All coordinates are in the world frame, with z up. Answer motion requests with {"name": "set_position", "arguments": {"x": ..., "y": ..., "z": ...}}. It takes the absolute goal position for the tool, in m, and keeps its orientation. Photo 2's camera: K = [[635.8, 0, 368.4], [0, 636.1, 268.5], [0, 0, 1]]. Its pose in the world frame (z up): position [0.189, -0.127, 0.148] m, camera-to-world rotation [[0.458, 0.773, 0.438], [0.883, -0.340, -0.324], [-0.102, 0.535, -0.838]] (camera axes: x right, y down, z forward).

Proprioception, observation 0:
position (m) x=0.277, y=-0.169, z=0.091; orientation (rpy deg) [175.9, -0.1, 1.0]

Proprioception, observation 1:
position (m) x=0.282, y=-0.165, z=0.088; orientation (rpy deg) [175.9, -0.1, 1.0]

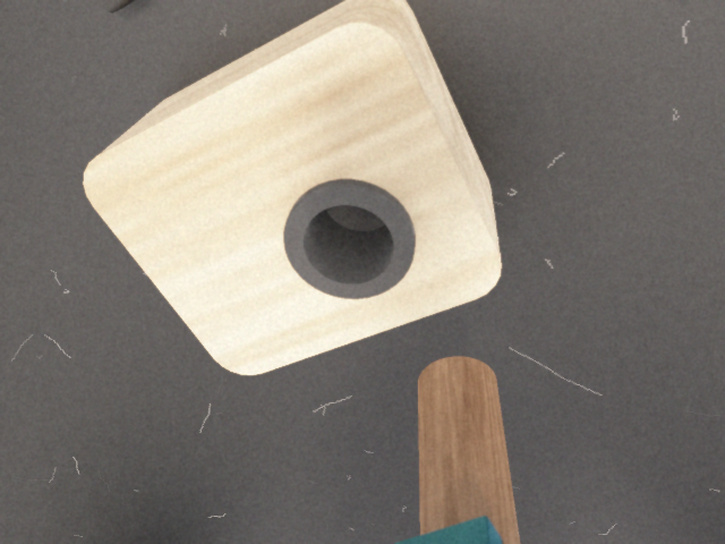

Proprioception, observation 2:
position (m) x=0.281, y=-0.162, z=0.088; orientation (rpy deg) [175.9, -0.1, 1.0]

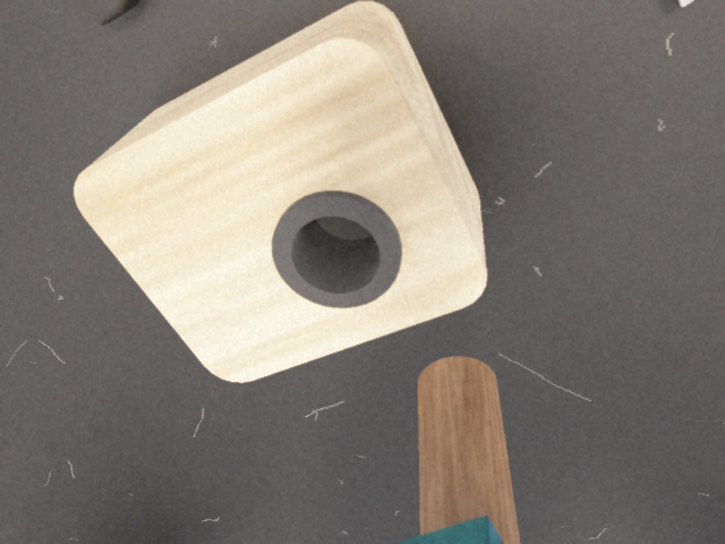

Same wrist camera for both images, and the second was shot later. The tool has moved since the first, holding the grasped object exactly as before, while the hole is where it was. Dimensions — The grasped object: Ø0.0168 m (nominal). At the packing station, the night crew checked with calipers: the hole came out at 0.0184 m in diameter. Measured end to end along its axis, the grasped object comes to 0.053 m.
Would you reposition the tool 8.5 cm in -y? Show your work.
Now at x=0.281, y=-0.162, z=0.088
Move by x=0.000, y=-0.085, z=0.000
x: 0.281 + 0.000 = 0.281
y: -0.162 - 0.085 = -0.247
z: 0.088 + 0.000 = 0.088
Answer: {"name": "set_position", "arguments": {"x": 0.281, "y": -0.247, "z": 0.088}}
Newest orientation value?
[175.9, -0.1, 1.0]
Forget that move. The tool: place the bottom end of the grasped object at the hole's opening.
{"name": "set_position", "arguments": {"x": 0.245, "y": -0.173, "z": 0.082}}
